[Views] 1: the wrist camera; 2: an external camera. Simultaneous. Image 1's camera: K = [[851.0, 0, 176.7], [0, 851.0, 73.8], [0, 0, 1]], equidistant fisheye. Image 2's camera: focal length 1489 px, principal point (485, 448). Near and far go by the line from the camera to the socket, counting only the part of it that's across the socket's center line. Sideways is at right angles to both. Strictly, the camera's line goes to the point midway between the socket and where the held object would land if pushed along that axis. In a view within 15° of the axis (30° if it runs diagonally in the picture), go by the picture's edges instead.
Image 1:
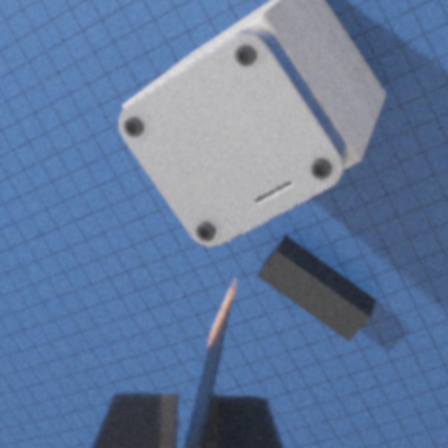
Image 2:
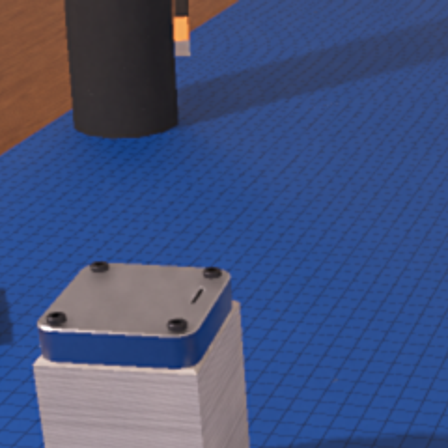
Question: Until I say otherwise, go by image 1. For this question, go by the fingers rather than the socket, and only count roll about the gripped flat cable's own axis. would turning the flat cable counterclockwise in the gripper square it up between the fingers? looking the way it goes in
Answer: yes
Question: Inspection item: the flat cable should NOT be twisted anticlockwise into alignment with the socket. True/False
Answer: True
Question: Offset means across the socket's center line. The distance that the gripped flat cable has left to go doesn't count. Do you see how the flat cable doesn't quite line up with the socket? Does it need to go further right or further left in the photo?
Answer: It needs to go further left.
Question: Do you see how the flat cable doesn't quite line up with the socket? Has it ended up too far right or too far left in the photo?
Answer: It's ended up too far right.
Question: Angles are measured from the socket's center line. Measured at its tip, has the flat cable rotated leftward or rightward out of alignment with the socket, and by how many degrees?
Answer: Leftward, 6°
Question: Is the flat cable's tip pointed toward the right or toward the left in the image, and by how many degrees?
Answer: Toward the left, 6°
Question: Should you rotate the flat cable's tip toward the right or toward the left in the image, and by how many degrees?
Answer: Toward the right, 6°
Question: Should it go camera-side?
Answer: No.
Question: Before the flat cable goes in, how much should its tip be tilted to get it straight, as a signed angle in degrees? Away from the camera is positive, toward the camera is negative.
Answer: -14°
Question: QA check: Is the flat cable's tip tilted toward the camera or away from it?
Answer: The tip is tilted 14° away from the camera.
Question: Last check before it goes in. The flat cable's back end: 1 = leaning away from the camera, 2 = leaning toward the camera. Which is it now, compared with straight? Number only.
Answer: 2
